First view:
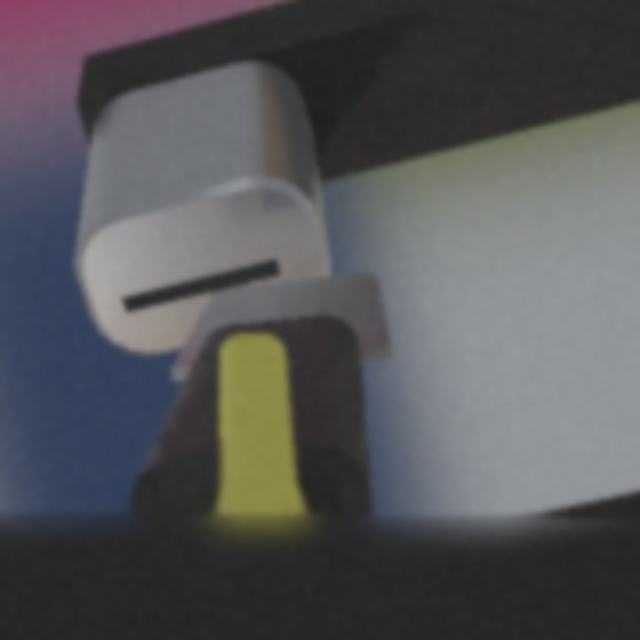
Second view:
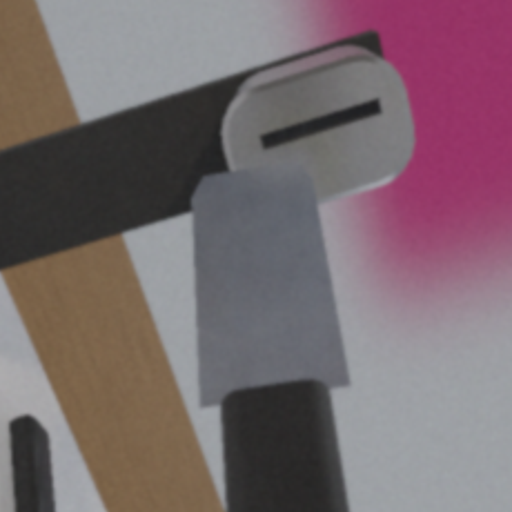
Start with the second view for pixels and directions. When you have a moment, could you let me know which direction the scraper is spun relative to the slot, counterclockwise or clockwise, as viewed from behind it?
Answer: Clockwise
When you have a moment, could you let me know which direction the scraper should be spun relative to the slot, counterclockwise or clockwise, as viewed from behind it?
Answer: Counterclockwise
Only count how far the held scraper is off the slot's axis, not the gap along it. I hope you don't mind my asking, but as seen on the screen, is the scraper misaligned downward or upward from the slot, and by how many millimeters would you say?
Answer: Downward, 7 mm
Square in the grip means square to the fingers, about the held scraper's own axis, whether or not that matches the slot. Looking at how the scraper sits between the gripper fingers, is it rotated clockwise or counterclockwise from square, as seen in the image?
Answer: Counterclockwise
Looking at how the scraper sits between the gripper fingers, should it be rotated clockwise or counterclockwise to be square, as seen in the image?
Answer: Clockwise
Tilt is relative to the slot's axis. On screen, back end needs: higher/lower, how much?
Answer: Higher, 21°
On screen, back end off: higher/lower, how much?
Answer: Lower, 21°
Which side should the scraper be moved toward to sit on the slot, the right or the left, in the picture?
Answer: right
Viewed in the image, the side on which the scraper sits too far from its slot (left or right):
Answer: Left
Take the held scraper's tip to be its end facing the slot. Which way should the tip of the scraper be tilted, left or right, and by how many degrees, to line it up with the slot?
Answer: Right, 5 degrees
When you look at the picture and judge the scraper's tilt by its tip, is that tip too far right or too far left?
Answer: The tip is too far left.
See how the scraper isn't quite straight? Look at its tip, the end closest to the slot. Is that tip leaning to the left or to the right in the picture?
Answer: Left
